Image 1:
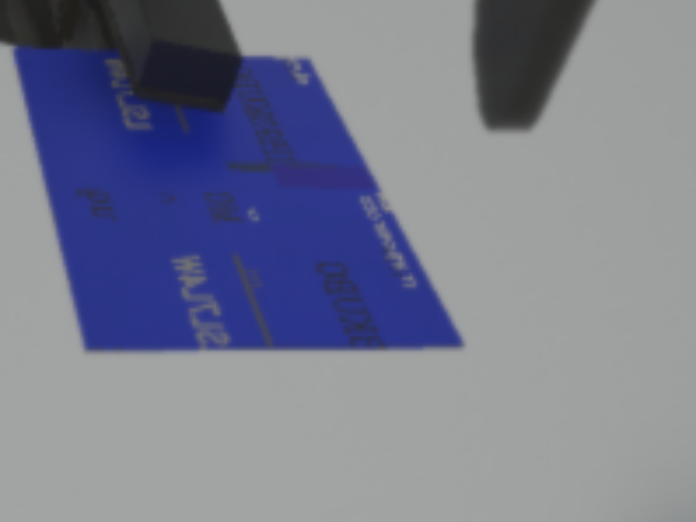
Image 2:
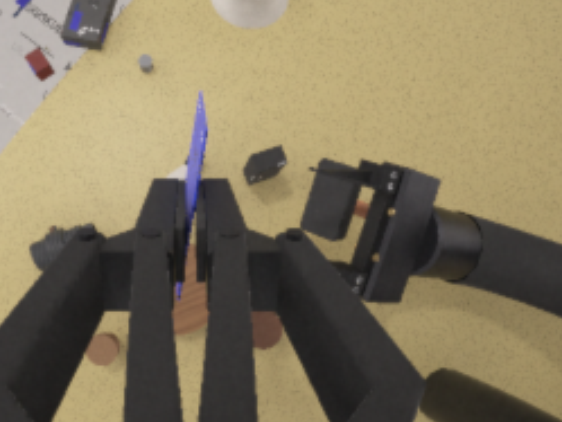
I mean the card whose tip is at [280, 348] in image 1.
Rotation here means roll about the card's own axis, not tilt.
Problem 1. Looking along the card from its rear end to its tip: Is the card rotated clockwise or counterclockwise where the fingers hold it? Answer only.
clockwise
